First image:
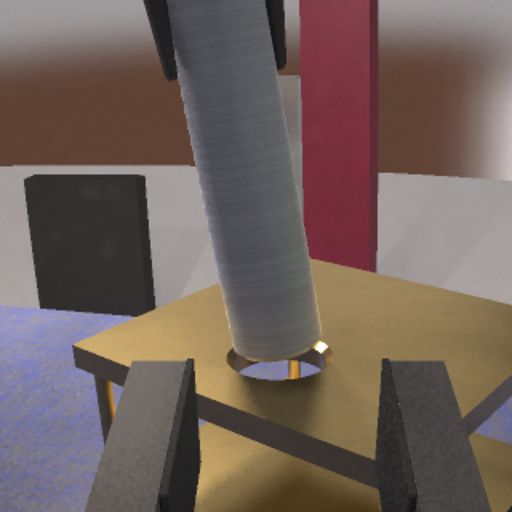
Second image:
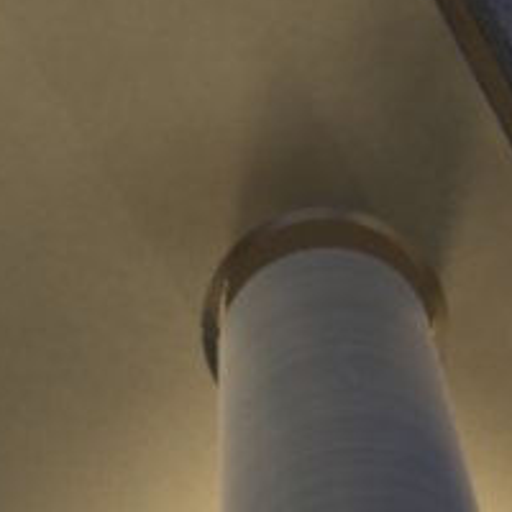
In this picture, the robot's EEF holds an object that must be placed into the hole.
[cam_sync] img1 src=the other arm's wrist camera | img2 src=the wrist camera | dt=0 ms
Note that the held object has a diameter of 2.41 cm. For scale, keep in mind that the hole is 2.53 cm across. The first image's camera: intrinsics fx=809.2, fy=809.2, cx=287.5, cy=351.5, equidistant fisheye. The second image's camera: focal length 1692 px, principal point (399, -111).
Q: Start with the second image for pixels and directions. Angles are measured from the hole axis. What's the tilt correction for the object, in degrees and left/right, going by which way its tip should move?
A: 8° right

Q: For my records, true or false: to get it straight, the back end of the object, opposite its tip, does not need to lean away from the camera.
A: True

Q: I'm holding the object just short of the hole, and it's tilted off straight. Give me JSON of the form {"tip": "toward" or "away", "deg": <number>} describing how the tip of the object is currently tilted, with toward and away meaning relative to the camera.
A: {"tip": "toward", "deg": 4}
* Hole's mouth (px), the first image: (279, 355)
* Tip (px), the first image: (279, 346)
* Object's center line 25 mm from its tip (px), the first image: (262, 258)
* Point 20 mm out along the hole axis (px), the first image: (277, 286)
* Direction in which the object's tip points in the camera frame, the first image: [0.17, 0.91, 0.38]
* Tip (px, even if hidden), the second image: (324, 340)
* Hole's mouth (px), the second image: (325, 328)
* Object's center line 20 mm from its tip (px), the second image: (335, 426)
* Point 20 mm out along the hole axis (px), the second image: (313, 397)
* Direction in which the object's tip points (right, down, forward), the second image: [-0.10, -0.18, 0.98]
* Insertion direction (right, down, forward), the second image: [0.02, -0.10, 0.99]
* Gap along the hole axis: 2.7 mm
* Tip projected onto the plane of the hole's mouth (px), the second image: (325, 331)
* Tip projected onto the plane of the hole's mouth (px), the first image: (279, 355)
